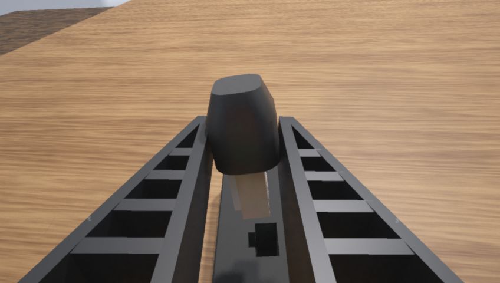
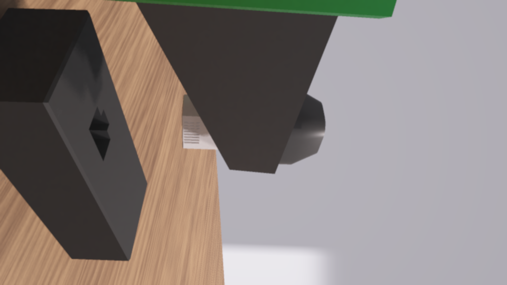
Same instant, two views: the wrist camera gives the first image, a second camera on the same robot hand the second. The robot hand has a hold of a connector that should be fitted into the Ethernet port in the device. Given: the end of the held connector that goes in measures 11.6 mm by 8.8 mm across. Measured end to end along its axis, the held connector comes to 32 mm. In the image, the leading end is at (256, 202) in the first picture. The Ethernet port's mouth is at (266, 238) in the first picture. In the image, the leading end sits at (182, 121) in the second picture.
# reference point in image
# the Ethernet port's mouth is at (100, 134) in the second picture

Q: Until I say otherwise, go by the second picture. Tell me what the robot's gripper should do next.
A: Tilt the connector's tail end 8° nearer to the camera, pivoting on its leading end. Shift the connector 3.6 mm toward the bottom of the picture and 0.8 mm further from the camera. Then slide it straight in.
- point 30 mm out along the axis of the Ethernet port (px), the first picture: (263, 164)
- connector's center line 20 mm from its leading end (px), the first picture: (245, 135)
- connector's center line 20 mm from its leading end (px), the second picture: (267, 125)
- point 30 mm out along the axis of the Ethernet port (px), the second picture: (227, 138)
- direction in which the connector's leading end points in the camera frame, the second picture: [-0.99, -0.04, -0.11]
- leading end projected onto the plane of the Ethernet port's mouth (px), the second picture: (99, 119)
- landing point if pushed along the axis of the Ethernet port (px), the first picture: (259, 247)
